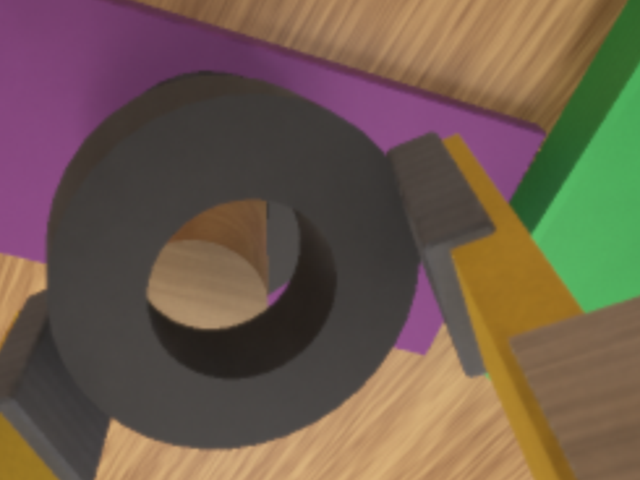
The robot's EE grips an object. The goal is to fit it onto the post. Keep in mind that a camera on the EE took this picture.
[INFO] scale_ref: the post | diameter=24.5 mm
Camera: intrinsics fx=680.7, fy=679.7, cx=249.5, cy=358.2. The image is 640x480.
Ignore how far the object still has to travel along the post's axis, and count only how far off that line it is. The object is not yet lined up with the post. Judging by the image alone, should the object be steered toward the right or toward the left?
Toward the left
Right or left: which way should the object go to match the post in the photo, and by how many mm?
Left, 2.7 mm
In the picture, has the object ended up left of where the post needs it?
No
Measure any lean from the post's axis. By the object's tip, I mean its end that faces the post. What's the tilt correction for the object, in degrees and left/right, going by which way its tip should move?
14° right
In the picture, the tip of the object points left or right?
left
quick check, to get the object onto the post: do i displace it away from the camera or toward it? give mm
away from the camera, 14.4 mm
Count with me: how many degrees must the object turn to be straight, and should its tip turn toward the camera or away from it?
9 degrees, toward the camera.
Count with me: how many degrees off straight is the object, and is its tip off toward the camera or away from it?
9 degrees, away from the camera.
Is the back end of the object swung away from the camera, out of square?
No
